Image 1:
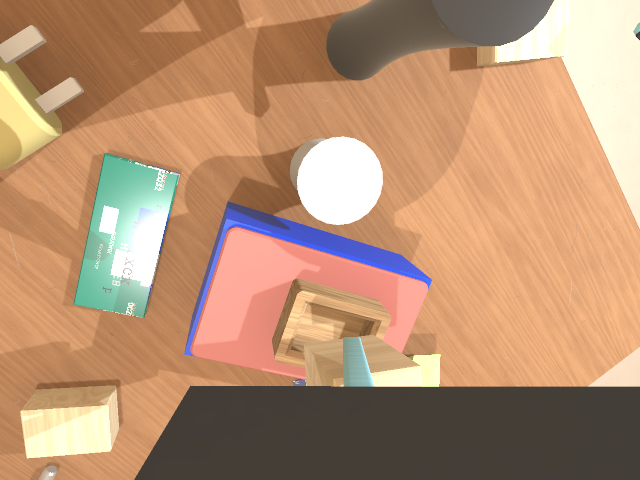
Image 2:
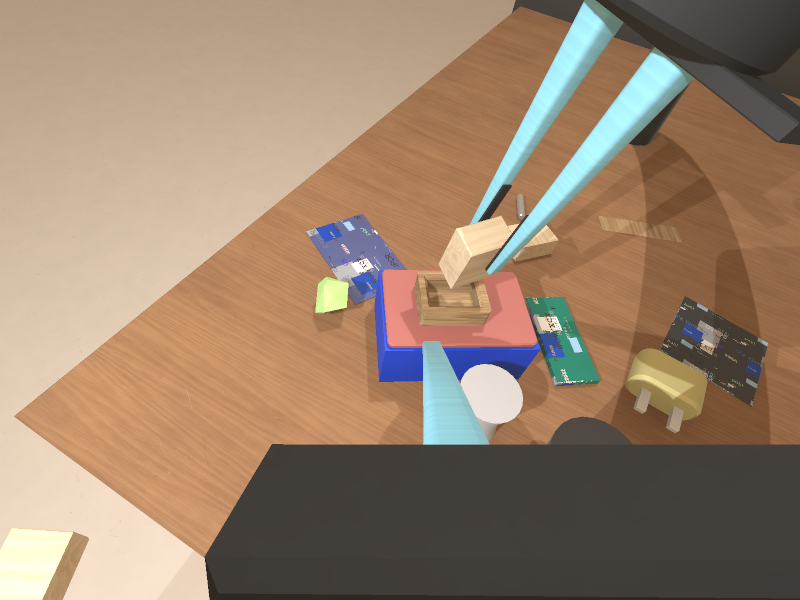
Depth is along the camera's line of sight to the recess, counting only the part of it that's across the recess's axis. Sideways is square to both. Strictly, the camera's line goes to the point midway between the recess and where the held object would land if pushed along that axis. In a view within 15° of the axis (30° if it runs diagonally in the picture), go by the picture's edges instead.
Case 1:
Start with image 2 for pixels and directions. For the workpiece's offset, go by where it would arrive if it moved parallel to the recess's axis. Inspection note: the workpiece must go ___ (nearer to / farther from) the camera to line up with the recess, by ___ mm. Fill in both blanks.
Nearer to, 1 mm

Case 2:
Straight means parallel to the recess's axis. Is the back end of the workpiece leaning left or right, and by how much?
Right, 6°

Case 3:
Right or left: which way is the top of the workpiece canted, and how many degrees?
Right, 6 degrees

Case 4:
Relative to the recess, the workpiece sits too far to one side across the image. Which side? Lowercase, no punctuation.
right

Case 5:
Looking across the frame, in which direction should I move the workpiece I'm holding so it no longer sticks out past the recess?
To the left.

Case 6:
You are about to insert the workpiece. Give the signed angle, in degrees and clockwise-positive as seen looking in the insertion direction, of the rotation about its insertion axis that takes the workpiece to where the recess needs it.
+20°

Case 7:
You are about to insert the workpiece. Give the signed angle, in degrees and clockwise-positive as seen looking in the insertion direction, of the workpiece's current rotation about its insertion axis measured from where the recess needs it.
-20°

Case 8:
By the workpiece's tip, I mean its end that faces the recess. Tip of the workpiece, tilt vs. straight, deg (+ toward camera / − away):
-12°
